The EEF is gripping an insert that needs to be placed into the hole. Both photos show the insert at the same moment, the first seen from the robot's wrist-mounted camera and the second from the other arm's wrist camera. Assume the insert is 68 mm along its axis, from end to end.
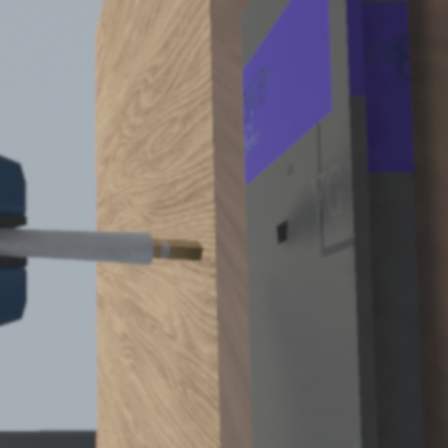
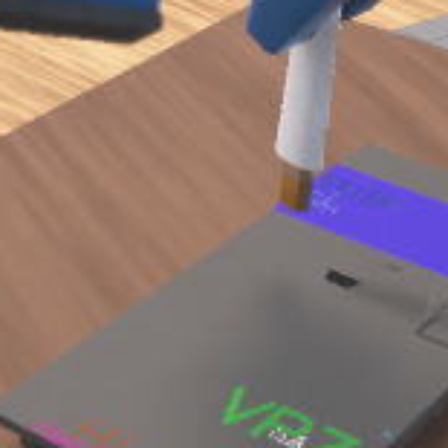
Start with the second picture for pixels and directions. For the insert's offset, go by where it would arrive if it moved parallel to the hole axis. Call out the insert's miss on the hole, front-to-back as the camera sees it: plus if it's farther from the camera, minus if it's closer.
+2.7 mm
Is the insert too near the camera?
No
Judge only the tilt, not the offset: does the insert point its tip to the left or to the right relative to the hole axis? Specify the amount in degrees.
left, 2°
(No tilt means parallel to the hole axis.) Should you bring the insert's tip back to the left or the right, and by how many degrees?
The right, 2°
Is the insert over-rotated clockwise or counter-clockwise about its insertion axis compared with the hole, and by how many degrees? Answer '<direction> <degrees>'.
clockwise 20
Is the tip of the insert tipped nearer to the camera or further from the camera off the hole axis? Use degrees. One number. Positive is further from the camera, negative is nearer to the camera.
-3
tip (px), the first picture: [200, 251]
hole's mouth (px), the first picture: [282, 232]
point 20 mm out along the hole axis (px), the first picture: [121, 234]
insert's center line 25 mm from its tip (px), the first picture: [15, 242]
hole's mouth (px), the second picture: [340, 279]
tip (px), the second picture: [292, 206]
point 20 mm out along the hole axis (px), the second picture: [357, 142]
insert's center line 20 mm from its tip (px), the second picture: [312, 59]
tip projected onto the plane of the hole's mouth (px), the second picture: [287, 263]
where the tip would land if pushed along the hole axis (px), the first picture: [265, 250]
